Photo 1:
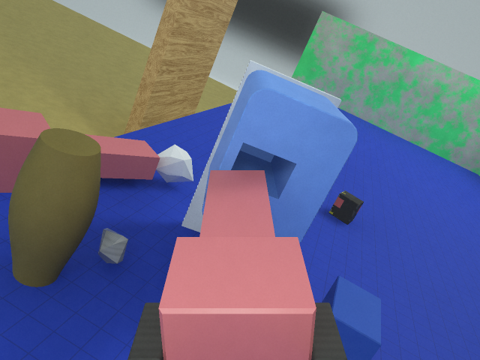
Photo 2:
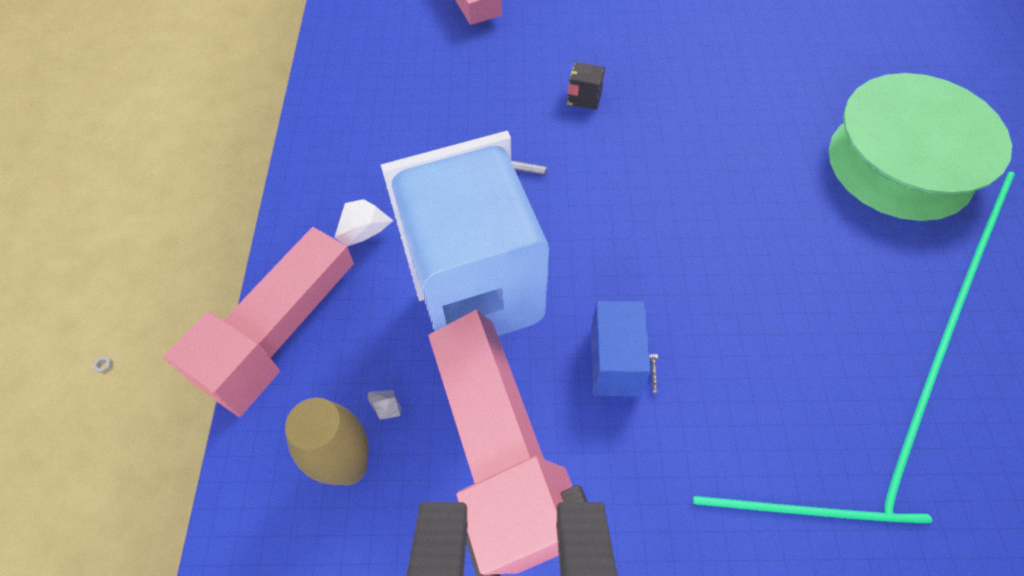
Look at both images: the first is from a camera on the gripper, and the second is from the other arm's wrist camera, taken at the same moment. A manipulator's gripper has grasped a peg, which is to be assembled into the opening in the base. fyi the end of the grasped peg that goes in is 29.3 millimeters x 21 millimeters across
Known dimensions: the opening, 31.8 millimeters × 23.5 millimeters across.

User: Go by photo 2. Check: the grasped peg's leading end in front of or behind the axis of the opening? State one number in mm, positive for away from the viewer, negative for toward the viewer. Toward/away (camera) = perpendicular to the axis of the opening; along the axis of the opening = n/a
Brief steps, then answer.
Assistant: Photo 2: tip at x=461, y=328, opening at x=474, y=307
Photo 1: tip at x=237, y=187, opening at x=261, y=171
Let g be the gap along the axis, d the offset away from photo 2's camera, and s the offset to the right in photo 2
s ≈ -10.0 mm
In photo 2 it looks 8.1 mm out along the axis: 0.88 g + 0.47 d + 0.01 s = 8.1
In photo 1 it looks 6.9 mm out along the axis: 0.39 g + 0.82 d + 0.42 s = 6.9
Solving: g = 2.8 mm, d = 12.2 mm
So: 12.2
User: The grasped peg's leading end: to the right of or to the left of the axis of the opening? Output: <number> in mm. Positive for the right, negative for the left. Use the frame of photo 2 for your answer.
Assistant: -10.0
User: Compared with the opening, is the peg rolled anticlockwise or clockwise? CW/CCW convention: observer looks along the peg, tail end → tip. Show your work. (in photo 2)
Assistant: Across its tip, its midline runs from x=437, y=340 to x=484, y=315
Matched to the opening, that would run from x=434, y=336 to x=487, y=320
So it's rolled about 23° anticlockwise
So: anticlockwise
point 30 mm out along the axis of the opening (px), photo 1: x=264, y=195
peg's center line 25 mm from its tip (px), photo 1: x=237, y=208
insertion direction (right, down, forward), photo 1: [0.00, -0.39, 0.92]
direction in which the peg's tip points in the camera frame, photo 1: [0.00, -0.39, 0.92]
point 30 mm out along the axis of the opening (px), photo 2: x=492, y=357
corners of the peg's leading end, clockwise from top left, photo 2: x=428, y=335, x=476, y=309, x=492, y=322, x=446, y=346
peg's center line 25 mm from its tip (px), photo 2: x=475, y=369
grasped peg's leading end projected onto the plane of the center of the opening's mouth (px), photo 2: x=459, y=324
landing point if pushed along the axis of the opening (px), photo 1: x=237, y=185
